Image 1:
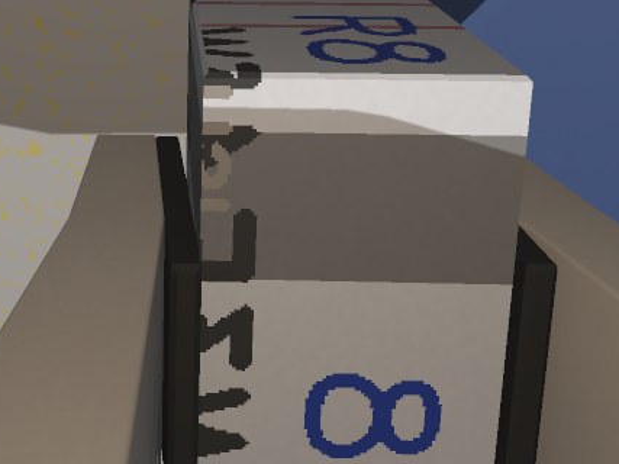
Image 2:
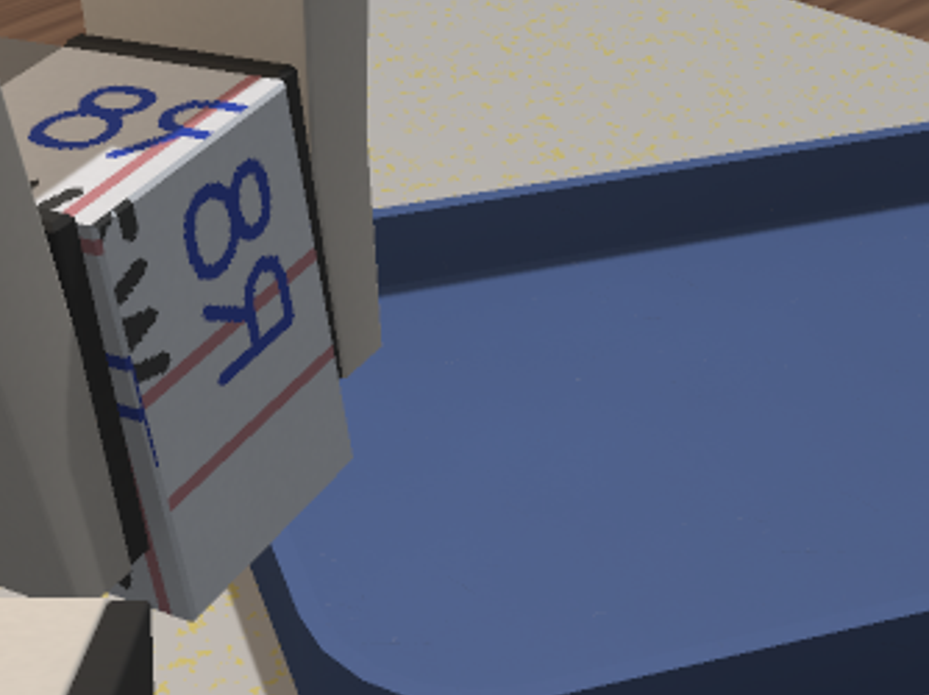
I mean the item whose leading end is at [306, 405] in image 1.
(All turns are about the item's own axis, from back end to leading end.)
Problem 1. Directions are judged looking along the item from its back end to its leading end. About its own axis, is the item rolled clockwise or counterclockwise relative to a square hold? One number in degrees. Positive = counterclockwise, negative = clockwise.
-2
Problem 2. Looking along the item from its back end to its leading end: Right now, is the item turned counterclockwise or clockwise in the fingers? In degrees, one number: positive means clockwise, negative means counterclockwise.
2
